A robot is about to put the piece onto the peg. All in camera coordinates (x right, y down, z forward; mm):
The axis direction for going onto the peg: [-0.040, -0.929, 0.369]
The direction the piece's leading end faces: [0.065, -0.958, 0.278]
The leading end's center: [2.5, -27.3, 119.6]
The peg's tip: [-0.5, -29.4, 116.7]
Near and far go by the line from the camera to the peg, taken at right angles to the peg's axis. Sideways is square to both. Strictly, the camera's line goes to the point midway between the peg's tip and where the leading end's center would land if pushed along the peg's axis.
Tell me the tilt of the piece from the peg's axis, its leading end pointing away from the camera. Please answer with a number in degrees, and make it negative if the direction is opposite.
-5
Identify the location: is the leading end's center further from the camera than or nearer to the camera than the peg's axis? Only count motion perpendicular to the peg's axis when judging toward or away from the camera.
further
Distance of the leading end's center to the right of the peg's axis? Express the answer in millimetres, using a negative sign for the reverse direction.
2.8
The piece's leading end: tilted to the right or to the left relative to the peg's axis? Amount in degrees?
right, 6°
